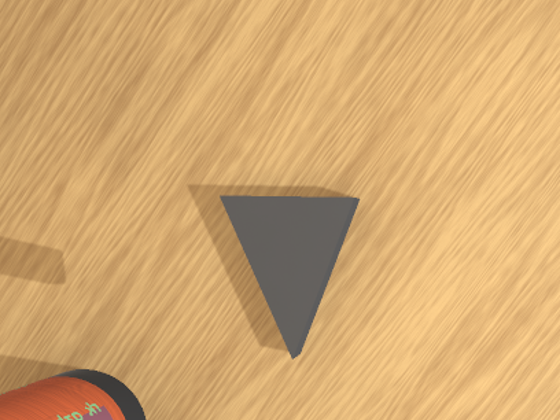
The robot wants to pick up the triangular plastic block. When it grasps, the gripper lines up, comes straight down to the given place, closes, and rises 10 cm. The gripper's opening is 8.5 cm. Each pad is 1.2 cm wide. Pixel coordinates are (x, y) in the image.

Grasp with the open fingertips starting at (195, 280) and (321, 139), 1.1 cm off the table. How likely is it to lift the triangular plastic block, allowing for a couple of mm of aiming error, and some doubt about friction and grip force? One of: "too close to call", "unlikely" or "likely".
too close to call
